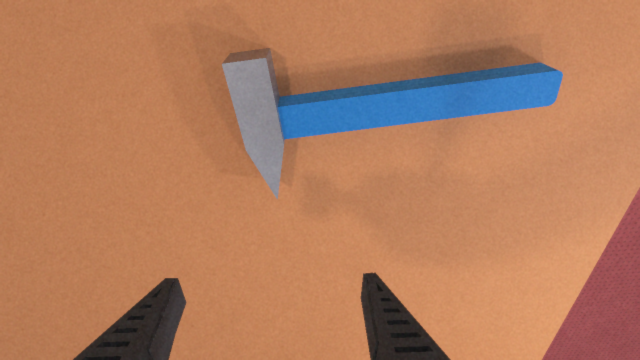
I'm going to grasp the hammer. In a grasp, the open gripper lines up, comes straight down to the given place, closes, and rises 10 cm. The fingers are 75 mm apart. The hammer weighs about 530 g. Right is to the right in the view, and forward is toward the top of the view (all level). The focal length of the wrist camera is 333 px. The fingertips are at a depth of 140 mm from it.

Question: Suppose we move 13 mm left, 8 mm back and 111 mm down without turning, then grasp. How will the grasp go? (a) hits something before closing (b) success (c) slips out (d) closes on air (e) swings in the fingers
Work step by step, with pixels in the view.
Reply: Open fingertips: (214, 167) and (320, 166)
Their height above the table: 31 mm
Way in: clear.
Between the pads: nothing. They close 4 mm short of it.
Answer: d
